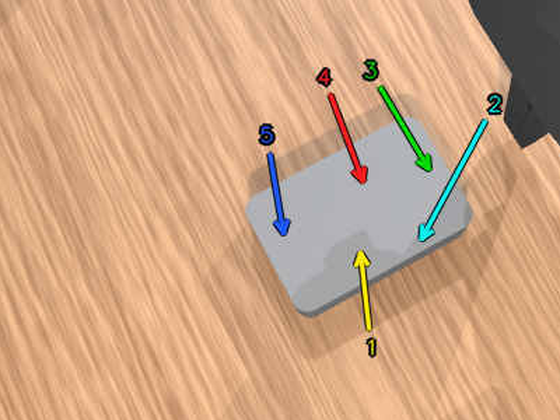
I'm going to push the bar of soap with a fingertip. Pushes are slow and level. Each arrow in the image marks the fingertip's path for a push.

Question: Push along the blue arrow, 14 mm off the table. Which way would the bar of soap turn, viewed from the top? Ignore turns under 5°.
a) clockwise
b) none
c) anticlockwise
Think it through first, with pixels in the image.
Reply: The push goes from (270, 154) to (283, 233).
In the image, it goes mostly down.
The center of mass is at (358, 217).
The push's line passes left of the center of mass.
Pushing down, left of the center of mass, turns it counterclockwise.
Answer: c
